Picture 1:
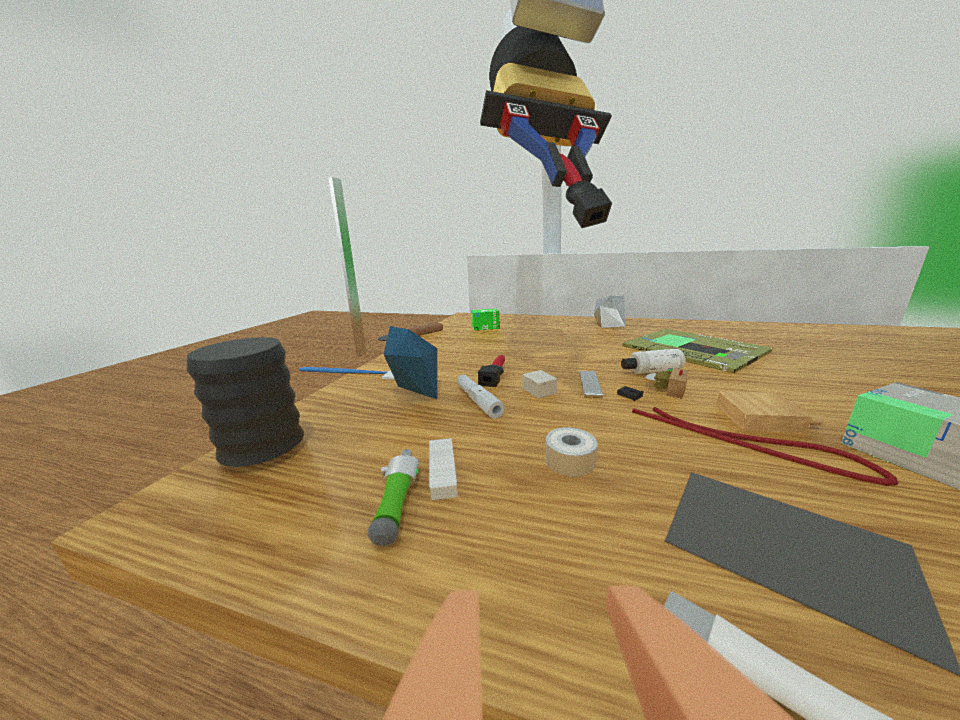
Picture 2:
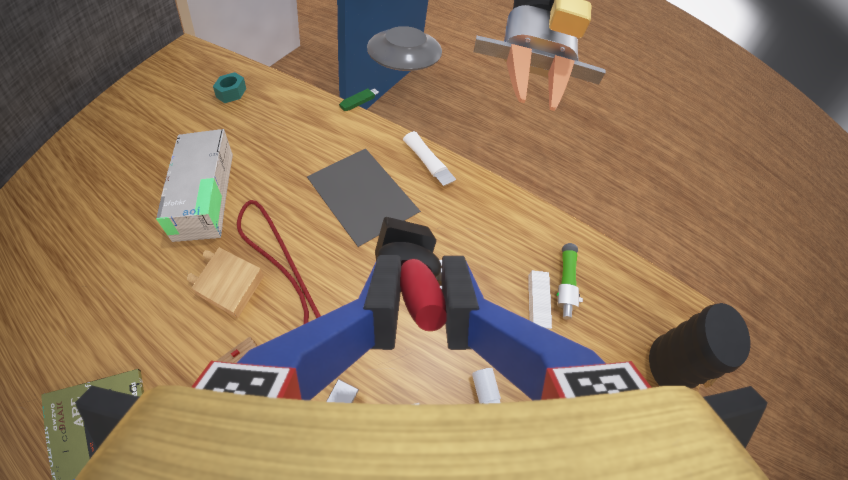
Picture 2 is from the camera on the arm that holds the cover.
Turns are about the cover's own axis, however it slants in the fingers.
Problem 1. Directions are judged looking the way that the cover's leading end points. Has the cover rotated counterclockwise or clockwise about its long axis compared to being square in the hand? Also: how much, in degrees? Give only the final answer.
16° clockwise
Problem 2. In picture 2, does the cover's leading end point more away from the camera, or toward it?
Away
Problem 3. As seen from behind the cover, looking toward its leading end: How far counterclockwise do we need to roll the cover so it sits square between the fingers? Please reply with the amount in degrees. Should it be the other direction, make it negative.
+16
